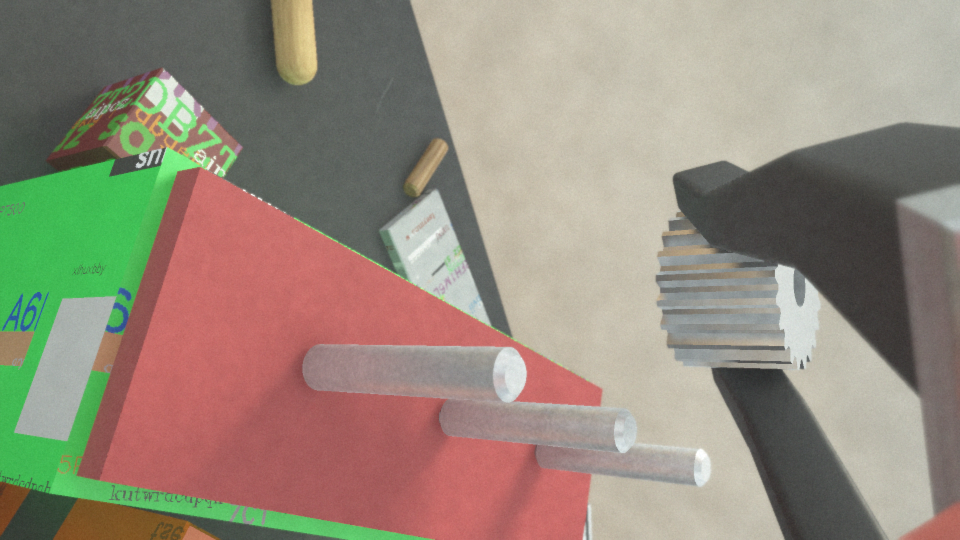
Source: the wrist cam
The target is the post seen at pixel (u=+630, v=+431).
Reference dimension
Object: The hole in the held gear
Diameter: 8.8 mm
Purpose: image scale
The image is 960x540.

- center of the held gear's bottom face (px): x=687, y=288
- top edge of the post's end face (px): x=630, y=415
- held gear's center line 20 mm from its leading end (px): x=784, y=285
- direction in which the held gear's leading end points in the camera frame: [-0.81, 0.04, 0.59]
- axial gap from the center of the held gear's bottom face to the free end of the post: 3.5 mm
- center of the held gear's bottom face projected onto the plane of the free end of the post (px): x=672, y=288

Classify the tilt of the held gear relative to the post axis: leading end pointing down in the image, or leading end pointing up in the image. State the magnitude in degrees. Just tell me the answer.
0°

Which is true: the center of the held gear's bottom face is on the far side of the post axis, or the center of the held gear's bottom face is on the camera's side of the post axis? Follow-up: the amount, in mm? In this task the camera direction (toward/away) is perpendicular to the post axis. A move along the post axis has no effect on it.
far side, 20.5 mm

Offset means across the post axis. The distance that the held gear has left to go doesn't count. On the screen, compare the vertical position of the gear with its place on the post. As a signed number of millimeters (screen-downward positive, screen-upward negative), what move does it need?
+28.8 mm

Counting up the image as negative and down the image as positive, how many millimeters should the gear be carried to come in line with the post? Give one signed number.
+28.8 mm
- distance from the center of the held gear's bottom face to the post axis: 35.3 mm
